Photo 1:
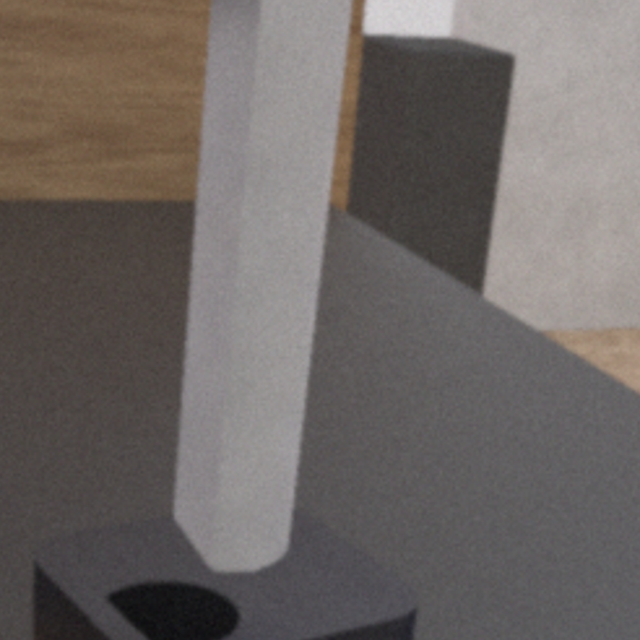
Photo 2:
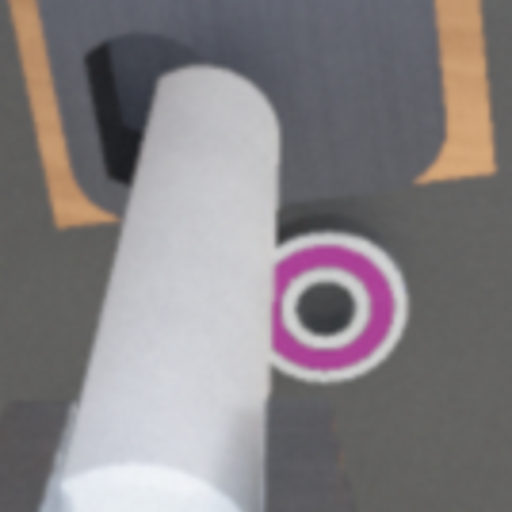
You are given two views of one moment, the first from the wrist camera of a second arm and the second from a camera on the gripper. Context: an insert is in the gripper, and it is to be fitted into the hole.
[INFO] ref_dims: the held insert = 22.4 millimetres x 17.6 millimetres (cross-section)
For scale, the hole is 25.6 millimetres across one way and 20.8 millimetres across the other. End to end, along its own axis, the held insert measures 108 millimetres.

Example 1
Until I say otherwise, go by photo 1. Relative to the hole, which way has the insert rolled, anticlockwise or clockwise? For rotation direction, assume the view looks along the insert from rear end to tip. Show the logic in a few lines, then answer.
Across its tip, its midline runs from [184, 548] to [263, 538]
Matched to the hole, that would run from [187, 551] to [261, 535]
So it's rolled about 8° clockwise
Final answer: clockwise
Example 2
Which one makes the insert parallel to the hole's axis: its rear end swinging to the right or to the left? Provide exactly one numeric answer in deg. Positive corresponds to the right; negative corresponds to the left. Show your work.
Tip at [224, 543]
50 mm back along its center line: [249, 278]
If it were straight, that would be at [243, 269]
The difference has a component of 5.6 px to the right
At about 6.12 px/mm, that's 5.6 / 6.12 = 0.9 mm
Its rear end leans asin(0.9 / 50) = 1° that way, so its tip points to the left
Final answer: -1
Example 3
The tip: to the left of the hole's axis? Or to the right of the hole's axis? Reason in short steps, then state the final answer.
Tip at [224, 543], hole at [169, 613]
Gap along the axis ≈ 12.6 mm
Pushed straight in, it lands at [220, 606]
Its miss has a component of 50.6 px to the right
Scale that way ≈ 5.55 px/mm
Offset = 50.6 / 5.55 = 9.1 mm
Final answer: right
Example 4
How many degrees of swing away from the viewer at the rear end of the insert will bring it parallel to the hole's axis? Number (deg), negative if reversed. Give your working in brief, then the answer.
If it were straight, the insert would be seen about 65° from end-on
It's seen about 60° from end-on
Its rear end leans 65 - 60 = 5° toward the viewer, so its tip points away from the viewer
Final answer: +5
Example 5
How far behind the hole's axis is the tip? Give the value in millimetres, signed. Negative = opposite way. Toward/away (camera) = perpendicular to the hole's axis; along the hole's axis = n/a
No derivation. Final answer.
+4.0
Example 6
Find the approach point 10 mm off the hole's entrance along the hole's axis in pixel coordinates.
[171, 563]
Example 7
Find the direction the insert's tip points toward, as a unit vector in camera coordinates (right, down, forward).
[-0.10, 0.88, 0.47]
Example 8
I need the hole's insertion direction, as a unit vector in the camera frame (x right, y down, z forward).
[-0.08, 0.92, 0.39]
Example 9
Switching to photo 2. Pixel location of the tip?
[205, 134]
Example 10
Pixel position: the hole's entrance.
[145, 112]
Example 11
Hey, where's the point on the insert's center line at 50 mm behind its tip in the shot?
[181, 284]
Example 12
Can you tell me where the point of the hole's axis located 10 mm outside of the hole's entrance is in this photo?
[140, 130]
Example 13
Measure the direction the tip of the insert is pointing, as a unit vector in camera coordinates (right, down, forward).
[-0.07, -0.46, 0.88]
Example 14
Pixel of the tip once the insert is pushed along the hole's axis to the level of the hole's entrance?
[208, 111]
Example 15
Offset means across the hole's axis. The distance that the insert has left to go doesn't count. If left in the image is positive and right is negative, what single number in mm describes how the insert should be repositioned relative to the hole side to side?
+9.7 mm
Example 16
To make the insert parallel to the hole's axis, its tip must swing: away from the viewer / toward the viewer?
away
